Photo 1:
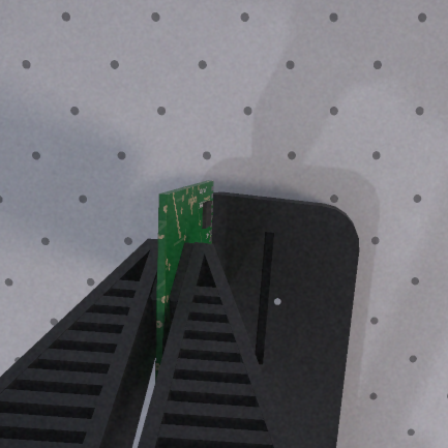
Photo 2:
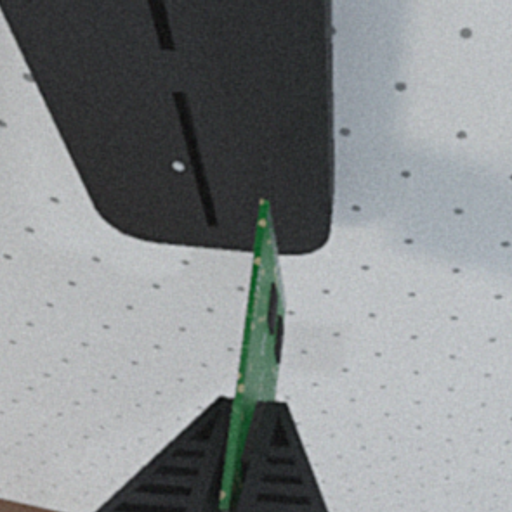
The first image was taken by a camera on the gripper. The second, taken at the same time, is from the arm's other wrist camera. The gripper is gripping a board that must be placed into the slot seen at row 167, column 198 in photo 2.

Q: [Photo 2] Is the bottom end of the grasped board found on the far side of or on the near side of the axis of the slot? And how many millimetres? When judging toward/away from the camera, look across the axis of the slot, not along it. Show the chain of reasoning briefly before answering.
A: Photo 2: tip at x=275, y=256, slot at x=198, y=167
Photo 1: tip at x=208, y=252, slot at x=263, y=299
Let g be the gap along the axis, d the offset away from photo 2's camera, and s the offset to the right in photo 2
s ≈ 18.8 mm
In photo 2 it looks 14.3 mm out along the axis: 0.79 g + 0.61 d - 0.04 s = 14.3
In photo 1 it looks -6.2 mm out along the axis: 0.21 g - 0.97 d + 0.11 s = -6.2
Solving: g = 10.7 mm, d = 10.8 mm
Final answer: 10.8 mm to the far side
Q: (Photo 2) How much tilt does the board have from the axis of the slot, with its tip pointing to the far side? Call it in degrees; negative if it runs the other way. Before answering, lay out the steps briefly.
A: If it were straight, the board would be seen about 57° from end-on
It's seen about 57° from end-on
Its tail end leans 57 - 57 = 0°
Final answer: 0
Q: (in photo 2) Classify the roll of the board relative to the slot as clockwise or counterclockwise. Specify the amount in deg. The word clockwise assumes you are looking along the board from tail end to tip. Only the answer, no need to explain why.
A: 1° counterclockwise
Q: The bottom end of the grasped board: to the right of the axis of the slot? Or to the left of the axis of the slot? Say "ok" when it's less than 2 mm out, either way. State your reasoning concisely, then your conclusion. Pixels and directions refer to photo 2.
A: Tip at x=275, y=256, slot at x=198, y=167
Gap along the axis ≈ 10.7 mm
Pushed straight in, it lands at x=279, y=216
Its miss has a component of 87.2 px right
Scale that way ≈ 4.64 px/mm
Offset = 87.2 / 4.64 = 18.8 mm
Final answer: Right
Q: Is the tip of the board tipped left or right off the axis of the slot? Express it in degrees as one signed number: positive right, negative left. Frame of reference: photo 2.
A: 1
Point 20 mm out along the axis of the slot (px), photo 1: x=258, y=313
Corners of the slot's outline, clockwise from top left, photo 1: x=265, y=231, x=274, y=232, x=262, y=364, x=254, y=363
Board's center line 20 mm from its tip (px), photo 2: x=265, y=333
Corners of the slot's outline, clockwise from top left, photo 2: x=171, y=91, x=186, y=92, x=219, y=227, x=207, y=226
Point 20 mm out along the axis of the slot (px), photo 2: x=186, y=247
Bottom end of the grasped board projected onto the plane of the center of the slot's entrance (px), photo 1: x=213, y=247
